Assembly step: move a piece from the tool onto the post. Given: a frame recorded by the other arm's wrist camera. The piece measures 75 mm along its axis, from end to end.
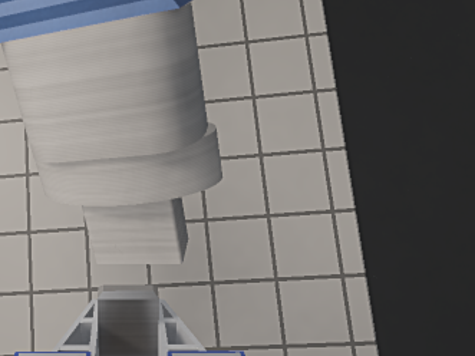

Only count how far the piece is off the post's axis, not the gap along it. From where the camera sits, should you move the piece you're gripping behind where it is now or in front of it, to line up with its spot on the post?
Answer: Behind

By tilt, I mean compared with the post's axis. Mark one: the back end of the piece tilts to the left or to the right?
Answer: left

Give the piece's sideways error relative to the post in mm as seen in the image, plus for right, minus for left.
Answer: +3.8 mm

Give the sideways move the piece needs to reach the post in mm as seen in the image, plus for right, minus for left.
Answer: -3.8 mm

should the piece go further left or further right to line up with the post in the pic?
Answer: further left

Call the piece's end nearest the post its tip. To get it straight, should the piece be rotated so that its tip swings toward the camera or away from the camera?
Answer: Toward the camera

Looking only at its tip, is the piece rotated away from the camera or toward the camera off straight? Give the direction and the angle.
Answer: Away from the camera, 5°

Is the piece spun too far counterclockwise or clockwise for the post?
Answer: Clockwise

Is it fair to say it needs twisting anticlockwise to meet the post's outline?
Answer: Yes
